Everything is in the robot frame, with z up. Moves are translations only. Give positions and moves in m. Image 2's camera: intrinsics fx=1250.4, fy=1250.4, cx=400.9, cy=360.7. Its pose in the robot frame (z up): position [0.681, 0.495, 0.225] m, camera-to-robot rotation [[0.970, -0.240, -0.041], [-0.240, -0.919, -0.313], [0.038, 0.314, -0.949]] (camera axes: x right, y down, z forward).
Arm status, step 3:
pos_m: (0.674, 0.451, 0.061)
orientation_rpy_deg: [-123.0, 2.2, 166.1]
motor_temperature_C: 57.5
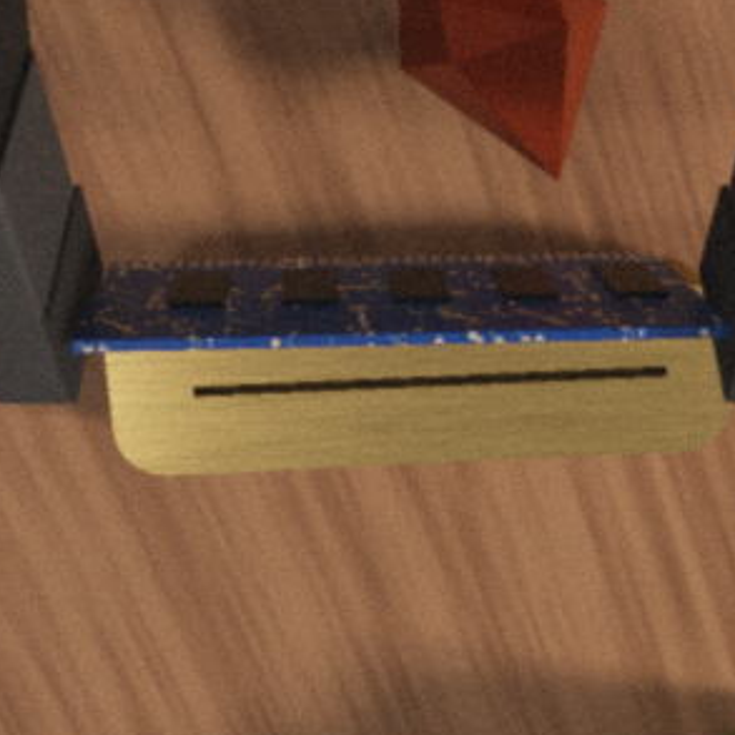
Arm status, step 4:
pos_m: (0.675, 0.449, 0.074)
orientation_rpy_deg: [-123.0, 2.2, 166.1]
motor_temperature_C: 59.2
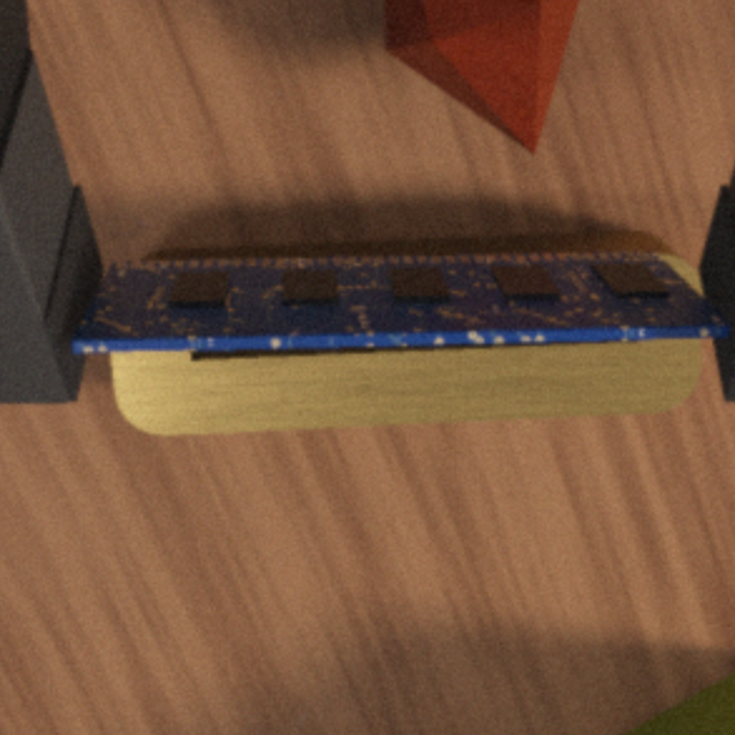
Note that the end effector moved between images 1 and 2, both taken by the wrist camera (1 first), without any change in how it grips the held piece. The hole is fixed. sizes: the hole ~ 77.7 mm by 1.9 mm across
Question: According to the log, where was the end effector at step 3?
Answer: (0.674, 0.451, 0.061)

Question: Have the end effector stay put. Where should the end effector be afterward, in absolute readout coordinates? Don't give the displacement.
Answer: (0.675, 0.449, 0.074)

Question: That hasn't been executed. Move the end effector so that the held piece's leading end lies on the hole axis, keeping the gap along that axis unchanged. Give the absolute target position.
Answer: (0.675, 0.425, 0.074)
